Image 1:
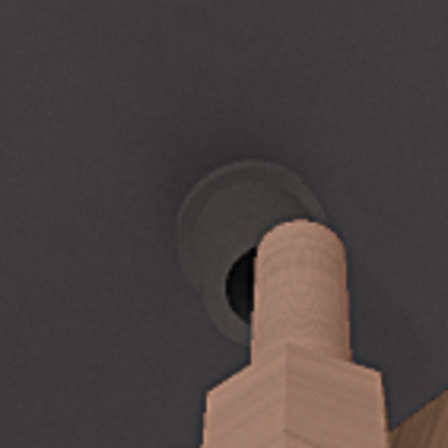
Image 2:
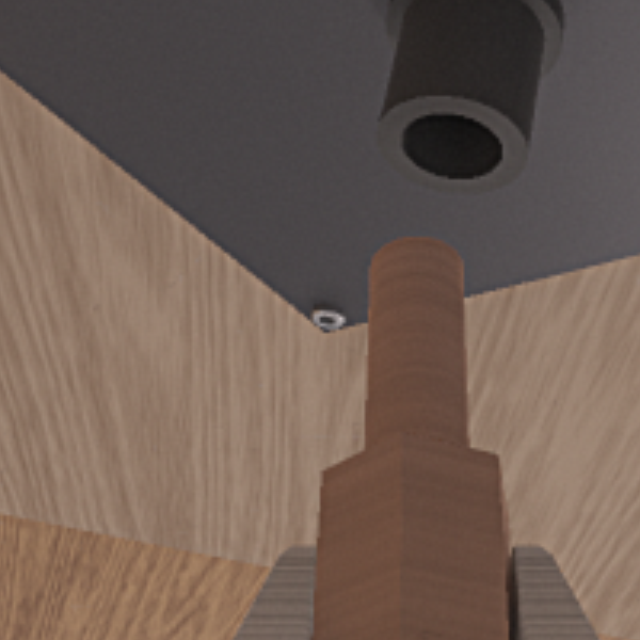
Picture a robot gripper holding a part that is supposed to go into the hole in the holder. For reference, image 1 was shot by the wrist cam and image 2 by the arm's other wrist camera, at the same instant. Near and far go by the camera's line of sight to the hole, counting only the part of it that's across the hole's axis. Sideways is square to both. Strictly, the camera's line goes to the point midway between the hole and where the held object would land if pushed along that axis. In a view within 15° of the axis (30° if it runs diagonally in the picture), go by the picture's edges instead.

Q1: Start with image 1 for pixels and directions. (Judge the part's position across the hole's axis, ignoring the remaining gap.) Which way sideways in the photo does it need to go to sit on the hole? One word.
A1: left

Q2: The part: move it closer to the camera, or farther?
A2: Farther

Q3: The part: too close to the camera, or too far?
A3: Too close

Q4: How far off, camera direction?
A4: 7 mm too close to the camera.

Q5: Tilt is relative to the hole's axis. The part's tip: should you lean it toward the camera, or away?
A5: away

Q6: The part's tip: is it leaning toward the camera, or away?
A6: toward

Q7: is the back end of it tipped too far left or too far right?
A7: left

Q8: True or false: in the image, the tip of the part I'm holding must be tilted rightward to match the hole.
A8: False
